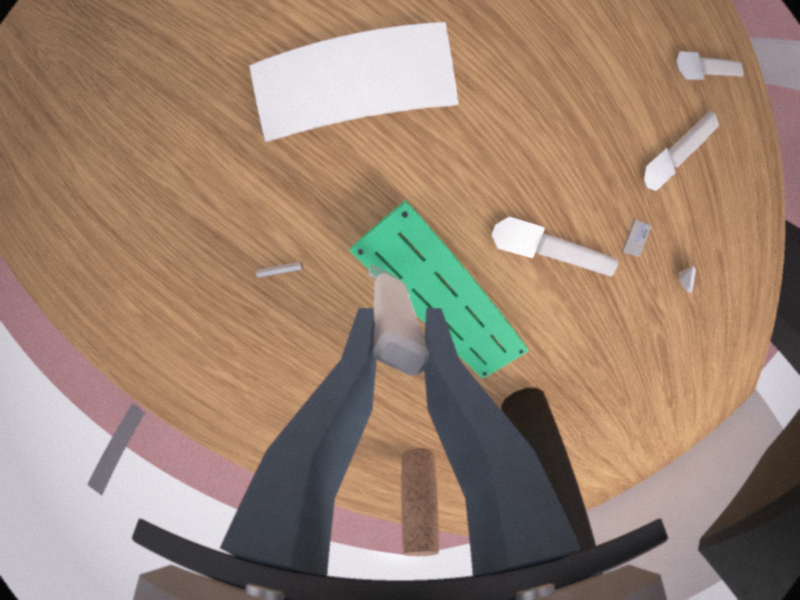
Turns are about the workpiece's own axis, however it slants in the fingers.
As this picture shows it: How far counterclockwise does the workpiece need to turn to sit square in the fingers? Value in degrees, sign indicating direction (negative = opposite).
30

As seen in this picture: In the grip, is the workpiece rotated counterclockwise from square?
no

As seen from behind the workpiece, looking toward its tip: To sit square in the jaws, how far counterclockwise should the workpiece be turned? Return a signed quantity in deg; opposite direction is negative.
30
